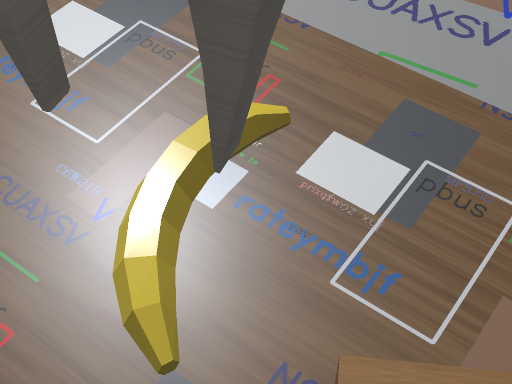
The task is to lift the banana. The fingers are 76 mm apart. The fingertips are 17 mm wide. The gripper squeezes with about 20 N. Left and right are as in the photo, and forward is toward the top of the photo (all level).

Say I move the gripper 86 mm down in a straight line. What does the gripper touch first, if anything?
The table
